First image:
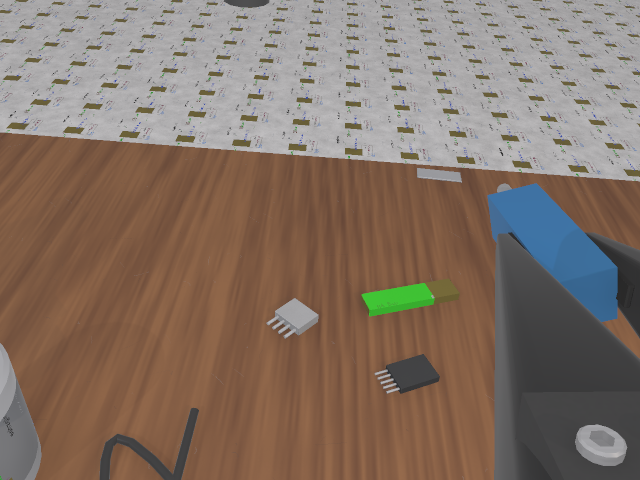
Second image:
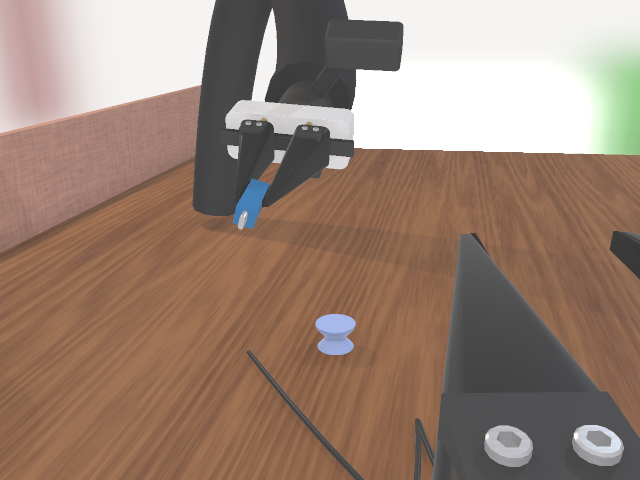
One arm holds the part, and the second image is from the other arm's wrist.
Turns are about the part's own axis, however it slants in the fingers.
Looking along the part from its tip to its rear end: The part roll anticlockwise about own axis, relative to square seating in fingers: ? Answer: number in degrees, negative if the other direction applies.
-13
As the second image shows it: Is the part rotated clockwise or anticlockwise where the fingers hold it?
clockwise
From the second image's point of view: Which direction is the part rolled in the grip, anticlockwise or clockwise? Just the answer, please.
clockwise
